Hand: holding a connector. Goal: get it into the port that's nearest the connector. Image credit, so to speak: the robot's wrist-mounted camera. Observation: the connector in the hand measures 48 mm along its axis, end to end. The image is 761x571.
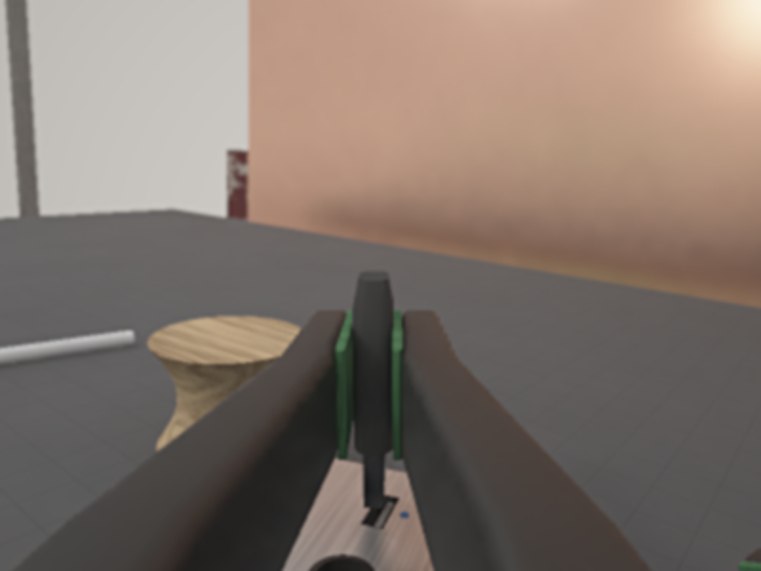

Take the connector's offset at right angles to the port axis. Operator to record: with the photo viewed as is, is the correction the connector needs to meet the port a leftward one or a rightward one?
Rightward
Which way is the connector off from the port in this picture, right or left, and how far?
Left, 1.5 mm
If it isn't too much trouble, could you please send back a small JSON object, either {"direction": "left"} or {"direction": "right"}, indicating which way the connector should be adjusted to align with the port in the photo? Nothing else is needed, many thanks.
{"direction": "right"}
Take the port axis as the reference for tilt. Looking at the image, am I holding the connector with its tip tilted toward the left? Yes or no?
No
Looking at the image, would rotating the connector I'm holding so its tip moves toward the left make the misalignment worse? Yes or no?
No
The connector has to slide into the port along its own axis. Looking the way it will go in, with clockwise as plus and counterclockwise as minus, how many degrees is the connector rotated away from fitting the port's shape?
-17°
